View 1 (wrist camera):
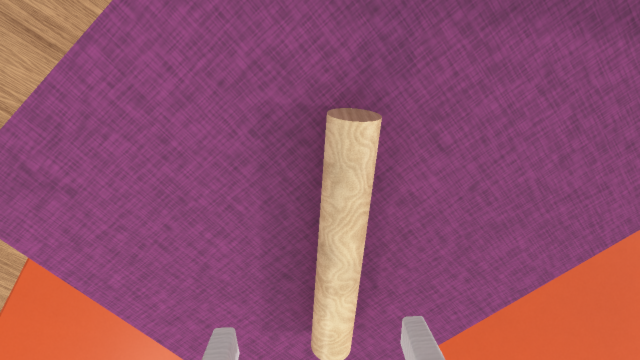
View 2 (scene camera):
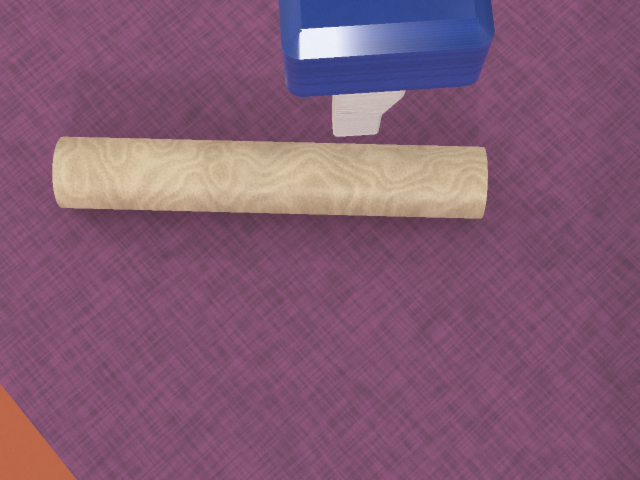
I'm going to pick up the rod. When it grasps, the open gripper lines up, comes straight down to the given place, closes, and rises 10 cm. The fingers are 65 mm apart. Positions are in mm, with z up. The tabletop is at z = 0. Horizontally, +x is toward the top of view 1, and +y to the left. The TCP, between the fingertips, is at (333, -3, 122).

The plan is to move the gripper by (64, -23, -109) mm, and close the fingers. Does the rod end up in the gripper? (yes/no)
yes
